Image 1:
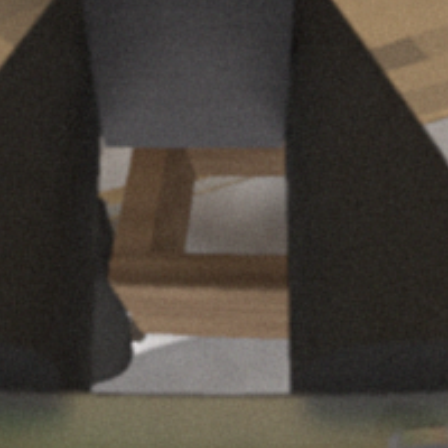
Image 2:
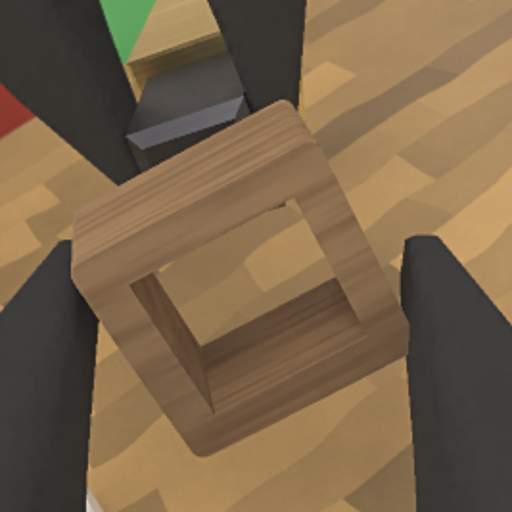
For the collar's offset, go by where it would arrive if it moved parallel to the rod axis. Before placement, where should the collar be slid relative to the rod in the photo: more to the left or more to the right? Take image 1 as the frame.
It should be slid more to the left.

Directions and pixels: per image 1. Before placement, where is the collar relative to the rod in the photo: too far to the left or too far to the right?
It's too far to the right.

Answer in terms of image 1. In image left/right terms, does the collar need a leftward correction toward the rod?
Yes

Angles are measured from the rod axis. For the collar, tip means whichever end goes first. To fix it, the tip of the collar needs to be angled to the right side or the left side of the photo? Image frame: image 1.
It needs to be angled to the right side.

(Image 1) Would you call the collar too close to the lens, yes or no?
No

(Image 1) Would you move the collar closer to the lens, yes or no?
Yes
